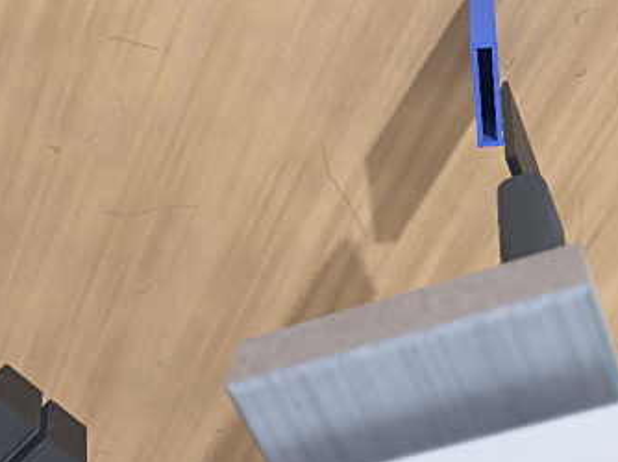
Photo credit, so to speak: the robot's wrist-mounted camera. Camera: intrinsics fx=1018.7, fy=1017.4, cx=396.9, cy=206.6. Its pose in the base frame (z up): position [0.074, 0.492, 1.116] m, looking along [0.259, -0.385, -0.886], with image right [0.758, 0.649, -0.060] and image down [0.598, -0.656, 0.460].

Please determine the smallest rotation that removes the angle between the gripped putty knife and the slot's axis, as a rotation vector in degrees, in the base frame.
[0, 0, 0]

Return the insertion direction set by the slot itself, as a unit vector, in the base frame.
[0.00, 0.00, -1.00]

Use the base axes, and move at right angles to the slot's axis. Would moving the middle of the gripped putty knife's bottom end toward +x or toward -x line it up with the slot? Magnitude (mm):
4.0 mm -x

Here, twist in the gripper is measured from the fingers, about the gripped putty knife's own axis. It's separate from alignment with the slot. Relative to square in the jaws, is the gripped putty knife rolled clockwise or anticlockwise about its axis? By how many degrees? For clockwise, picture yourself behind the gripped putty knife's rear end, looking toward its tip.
0°

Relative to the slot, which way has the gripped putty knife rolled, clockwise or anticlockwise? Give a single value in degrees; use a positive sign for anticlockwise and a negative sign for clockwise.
16

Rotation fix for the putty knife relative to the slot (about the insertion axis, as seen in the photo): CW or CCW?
CW

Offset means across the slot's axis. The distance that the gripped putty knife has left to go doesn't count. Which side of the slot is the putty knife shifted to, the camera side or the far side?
The camera side, 0.8 mm.

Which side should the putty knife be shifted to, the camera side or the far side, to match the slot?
The far side, 0.8 mm.

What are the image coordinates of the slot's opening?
x=487, y=95

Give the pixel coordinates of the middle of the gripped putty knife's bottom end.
x=519, y=120

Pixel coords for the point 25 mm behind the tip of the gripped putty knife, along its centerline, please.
x=525, y=169

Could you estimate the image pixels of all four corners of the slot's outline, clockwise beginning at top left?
x=476, y=48, x=491, y=47, x=497, y=141, x=482, y=142

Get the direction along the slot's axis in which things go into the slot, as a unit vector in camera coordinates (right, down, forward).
[0.06, -0.46, 0.89]

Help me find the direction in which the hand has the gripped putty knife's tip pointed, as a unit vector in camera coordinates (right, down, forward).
[0.06, -0.46, 0.89]

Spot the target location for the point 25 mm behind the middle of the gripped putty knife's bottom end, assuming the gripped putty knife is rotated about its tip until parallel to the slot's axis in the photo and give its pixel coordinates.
x=525, y=169

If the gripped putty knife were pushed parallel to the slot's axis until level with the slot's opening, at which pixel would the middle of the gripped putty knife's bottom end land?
x=515, y=90
